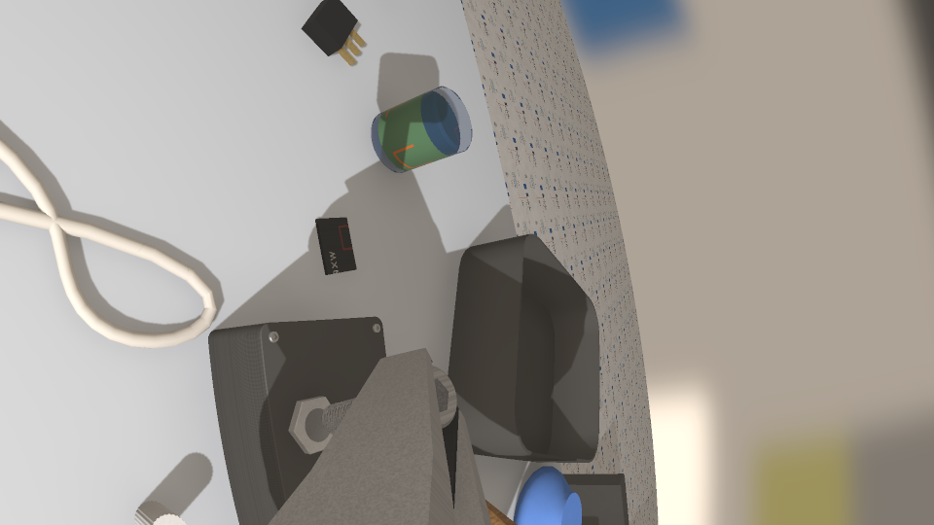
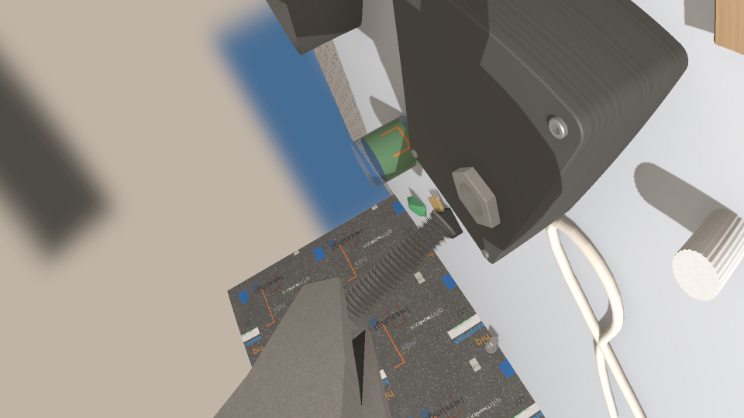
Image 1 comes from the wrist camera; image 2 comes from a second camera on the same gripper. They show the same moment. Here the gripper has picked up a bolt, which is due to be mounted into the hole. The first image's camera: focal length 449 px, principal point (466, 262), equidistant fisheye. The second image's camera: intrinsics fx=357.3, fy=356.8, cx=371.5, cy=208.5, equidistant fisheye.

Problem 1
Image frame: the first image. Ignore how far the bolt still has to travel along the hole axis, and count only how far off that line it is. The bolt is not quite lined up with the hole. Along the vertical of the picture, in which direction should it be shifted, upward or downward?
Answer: Downward
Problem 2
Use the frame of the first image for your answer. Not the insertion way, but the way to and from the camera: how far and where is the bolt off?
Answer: 2 mm too close to the camera
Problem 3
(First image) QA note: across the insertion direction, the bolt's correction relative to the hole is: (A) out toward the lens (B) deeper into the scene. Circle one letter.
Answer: B
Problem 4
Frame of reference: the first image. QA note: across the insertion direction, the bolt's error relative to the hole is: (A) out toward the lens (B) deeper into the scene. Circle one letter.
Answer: A
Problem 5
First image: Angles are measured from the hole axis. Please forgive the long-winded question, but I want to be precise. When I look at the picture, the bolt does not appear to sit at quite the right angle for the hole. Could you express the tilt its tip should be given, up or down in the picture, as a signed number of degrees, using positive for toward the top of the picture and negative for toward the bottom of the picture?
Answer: +9°
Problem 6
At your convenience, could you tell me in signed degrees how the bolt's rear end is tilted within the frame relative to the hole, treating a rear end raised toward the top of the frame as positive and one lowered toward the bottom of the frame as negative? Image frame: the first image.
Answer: +9°
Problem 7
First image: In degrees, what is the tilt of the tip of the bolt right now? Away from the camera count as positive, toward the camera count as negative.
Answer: +13°
